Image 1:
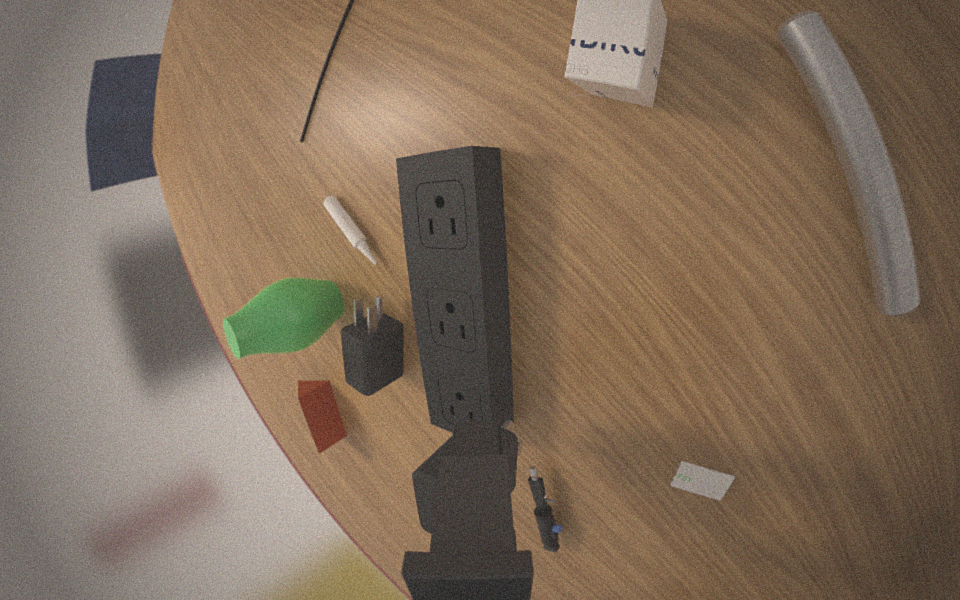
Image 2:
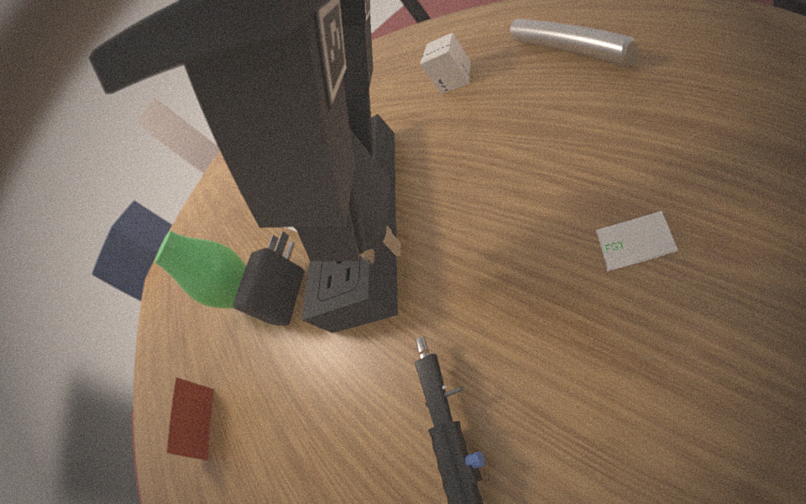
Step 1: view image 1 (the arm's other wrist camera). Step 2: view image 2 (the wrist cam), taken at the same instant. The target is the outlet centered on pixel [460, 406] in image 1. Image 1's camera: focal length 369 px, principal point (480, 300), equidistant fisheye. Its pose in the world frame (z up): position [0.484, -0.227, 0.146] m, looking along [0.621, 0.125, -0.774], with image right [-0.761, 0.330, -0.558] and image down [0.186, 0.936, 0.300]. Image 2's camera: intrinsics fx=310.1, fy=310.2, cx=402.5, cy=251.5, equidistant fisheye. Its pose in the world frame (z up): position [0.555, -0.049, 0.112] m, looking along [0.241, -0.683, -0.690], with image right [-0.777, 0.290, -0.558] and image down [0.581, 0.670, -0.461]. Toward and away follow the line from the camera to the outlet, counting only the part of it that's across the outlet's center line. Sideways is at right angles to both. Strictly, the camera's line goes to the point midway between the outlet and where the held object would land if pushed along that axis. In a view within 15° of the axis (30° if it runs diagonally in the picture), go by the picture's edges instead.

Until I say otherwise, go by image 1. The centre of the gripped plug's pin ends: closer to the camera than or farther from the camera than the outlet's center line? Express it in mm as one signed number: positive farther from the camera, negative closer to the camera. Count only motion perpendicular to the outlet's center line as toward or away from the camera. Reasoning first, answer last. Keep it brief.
Image 1: tip at (509, 433), outlet at (460, 406)
Image 2: tip at (386, 244), outlet at (339, 268)
Let g be the gap along the axis, d the offset away from image 1's camera, and s the offset to the right in image 1
s ≈ 27.2 mm
In image 1 it looks -9.2 mm out along the axis: 0.78 g + 0.62 d - 0.06 s = -9.2
In image 2 it looks -19.1 mm across the axis (down is positive): 1.0 d - 0.03 s = -19.1
Solving: g = 4.8 mm, d = -18.3 mm
Answer: -18.3
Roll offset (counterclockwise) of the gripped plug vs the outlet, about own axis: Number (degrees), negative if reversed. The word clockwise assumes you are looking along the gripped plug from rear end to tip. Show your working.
Across its tip, its midline runs from (496, 429) to (523, 437)
Matched to the outlet, that would run from (496, 430) to (523, 437)
So it's rolled about 2° clockwise
Answer: -2
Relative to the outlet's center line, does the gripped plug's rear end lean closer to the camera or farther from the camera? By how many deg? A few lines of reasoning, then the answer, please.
Tip at (509, 433)
10 mm back along its center line: (500, 445)
If it were straight, that would be at (498, 445)
The difference has a component of 1.4 px closer to the camera
At about 1.37 px/mm, that's 1.4 / 1.37 = 1.0 mm
Its rear end leans asin(1.0 / 10) = 6° that way, so its tip points farther from the camera
Answer: Closer, 6°
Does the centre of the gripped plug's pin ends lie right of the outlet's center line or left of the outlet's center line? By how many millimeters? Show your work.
Tip at (509, 433), outlet at (460, 406)
Gap along the axis ≈ 4.8 mm
Pushed straight in, it lands at (514, 428)
Its miss has a component of 53.2 px right
Scale that way ≈ 1.96 px/mm
Offset = 53.2 / 1.96 = 27.1 mm
Answer: Right, 27.1 mm
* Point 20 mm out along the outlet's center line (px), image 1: (436, 426)
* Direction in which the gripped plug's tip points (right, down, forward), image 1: [0.49, -0.25, 0.84]
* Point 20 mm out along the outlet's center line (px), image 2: (309, 249)
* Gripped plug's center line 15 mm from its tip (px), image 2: (366, 223)
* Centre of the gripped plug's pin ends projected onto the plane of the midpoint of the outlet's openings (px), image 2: (393, 250)
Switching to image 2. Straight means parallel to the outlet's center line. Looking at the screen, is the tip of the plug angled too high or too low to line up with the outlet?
Too low
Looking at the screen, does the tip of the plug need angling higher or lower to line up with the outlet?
Higher
